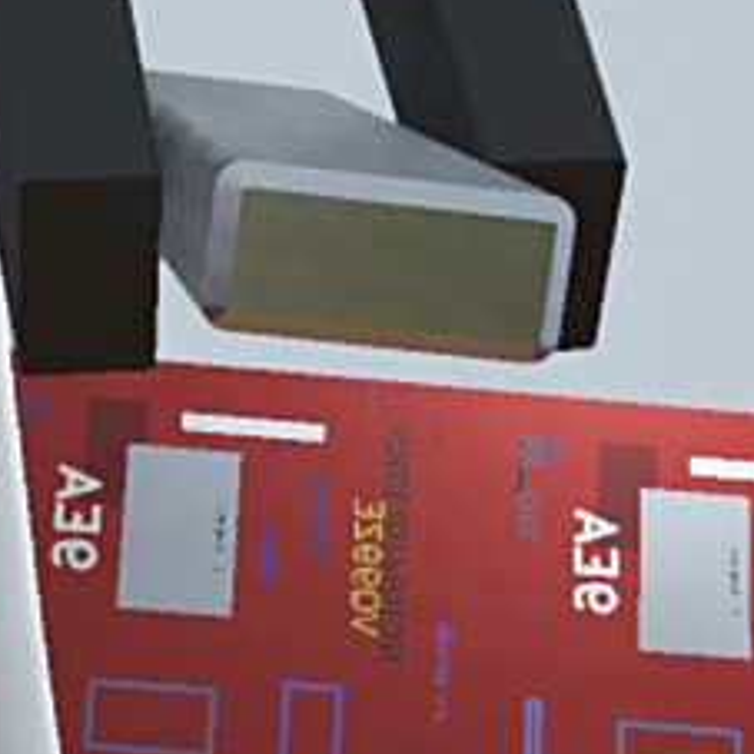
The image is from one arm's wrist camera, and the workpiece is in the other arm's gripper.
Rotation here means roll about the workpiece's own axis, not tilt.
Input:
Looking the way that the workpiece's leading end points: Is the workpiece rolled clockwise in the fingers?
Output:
no
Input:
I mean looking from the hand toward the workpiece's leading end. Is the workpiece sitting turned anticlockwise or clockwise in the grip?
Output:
anticlockwise
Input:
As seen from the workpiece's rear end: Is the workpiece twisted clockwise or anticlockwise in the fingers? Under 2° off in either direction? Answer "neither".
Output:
anticlockwise
